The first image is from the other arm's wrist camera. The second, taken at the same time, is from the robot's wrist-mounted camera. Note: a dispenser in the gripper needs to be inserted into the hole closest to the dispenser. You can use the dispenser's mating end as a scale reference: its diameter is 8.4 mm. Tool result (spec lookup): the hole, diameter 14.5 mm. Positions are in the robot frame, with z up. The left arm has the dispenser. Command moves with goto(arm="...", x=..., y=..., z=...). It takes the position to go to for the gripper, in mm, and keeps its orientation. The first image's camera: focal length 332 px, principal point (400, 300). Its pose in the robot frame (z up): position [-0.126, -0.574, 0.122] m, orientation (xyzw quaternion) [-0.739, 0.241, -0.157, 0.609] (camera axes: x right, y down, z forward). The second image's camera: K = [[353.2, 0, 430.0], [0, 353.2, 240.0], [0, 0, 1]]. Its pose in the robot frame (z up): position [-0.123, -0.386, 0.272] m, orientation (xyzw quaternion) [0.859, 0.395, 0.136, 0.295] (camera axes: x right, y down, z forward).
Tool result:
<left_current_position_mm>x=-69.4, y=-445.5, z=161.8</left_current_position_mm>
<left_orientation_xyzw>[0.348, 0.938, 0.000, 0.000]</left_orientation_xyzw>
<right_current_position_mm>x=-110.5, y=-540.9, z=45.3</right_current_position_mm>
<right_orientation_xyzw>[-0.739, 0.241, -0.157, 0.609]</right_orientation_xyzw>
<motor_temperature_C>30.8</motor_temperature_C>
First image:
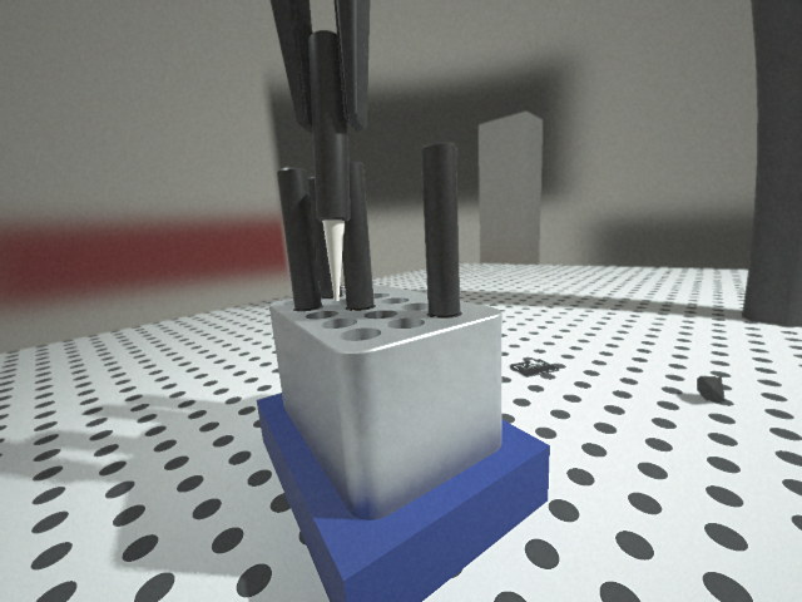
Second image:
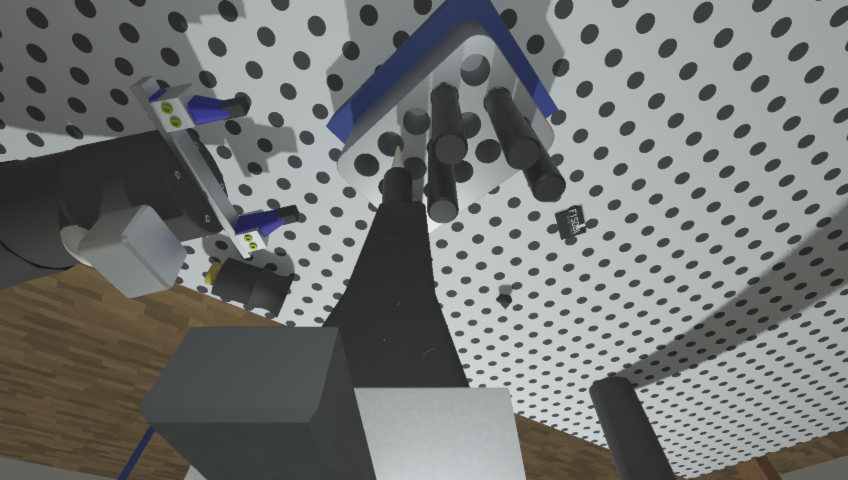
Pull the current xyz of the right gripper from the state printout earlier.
x=-110.5, y=-540.9, z=45.3
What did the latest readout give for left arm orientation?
[0.348, 0.938, 0.000, 0.000]
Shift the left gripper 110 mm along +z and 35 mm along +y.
goto(arm="left", x=-69.4, y=-410.5, z=271.8)
